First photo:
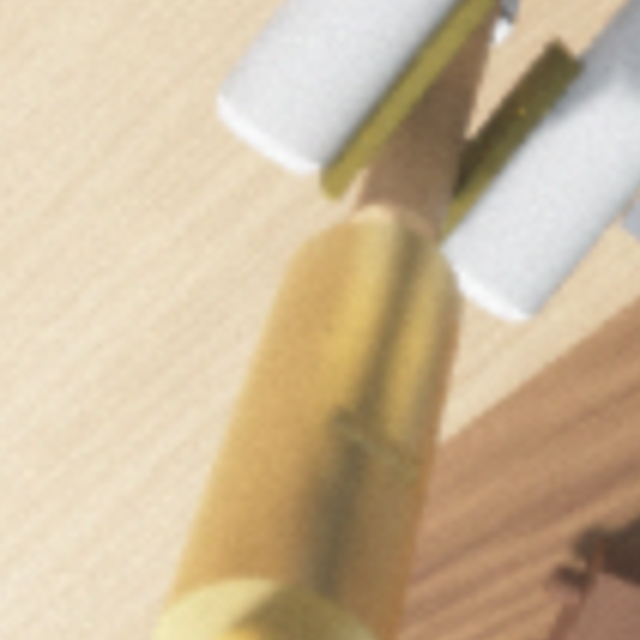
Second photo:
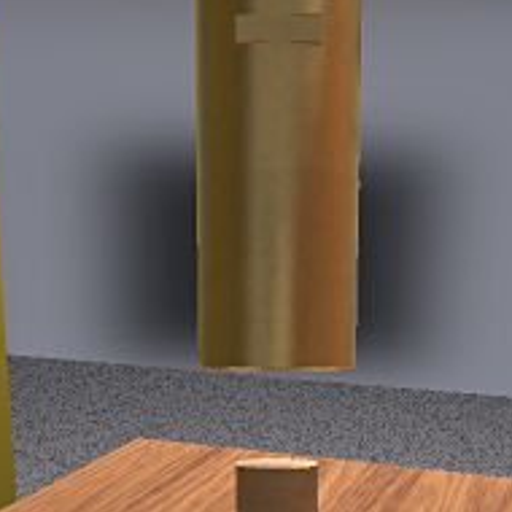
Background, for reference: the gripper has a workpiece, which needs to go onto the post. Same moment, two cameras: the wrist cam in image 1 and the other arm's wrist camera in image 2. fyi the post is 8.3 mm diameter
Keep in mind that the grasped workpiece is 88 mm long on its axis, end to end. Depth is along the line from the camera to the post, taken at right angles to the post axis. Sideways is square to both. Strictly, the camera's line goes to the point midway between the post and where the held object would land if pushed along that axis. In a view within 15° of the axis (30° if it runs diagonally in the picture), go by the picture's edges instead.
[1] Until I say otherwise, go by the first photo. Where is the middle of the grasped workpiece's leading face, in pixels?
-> (372, 300)

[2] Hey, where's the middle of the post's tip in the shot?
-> (389, 245)

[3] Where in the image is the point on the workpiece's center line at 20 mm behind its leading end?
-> (332, 438)

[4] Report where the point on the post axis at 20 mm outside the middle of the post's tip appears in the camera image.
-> (352, 369)

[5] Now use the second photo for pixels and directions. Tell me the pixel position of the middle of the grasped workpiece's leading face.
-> (277, 368)

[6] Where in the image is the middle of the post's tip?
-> (276, 463)

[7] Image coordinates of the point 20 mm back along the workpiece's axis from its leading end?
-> (277, 152)

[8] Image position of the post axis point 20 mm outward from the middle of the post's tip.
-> (277, 256)

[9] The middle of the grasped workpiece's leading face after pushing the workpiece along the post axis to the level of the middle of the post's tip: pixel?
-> (276, 463)

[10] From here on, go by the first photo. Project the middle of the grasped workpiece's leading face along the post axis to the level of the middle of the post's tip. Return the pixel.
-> (389, 245)

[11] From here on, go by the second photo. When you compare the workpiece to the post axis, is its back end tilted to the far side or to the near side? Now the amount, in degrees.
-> 0°
